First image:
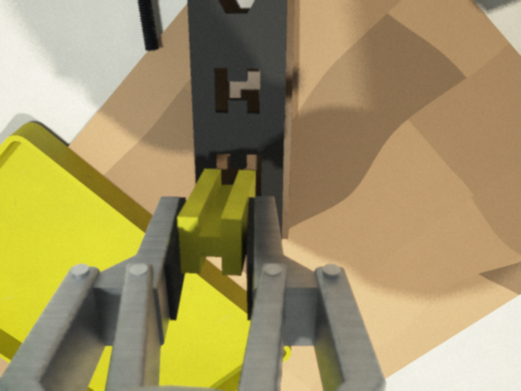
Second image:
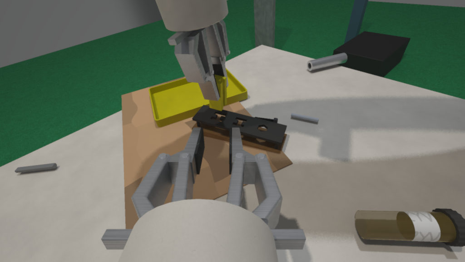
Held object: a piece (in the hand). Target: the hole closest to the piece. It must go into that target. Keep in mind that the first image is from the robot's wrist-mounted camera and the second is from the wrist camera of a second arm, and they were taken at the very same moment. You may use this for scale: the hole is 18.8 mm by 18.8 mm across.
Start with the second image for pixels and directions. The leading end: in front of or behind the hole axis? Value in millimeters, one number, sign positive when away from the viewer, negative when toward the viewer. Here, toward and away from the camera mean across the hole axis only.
0.0
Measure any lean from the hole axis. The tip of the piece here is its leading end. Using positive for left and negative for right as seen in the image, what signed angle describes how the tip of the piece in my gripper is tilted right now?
2.0°
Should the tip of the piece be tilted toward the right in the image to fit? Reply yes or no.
yes
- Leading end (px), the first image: (230, 193)
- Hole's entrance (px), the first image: (238, 176)
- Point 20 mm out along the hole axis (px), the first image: (232, 195)
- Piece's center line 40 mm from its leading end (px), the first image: (212, 241)
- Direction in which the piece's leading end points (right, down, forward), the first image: [0.09, -0.36, 0.93]
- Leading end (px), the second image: (218, 105)
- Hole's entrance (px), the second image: (218, 116)
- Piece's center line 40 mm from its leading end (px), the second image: (217, 81)
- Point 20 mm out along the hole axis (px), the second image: (217, 105)
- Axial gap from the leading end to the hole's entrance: 20.3 mm
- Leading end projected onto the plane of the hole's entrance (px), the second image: (219, 116)
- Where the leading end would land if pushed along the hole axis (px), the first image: (236, 173)
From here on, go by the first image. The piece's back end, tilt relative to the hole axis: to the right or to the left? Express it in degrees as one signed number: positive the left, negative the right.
1.2
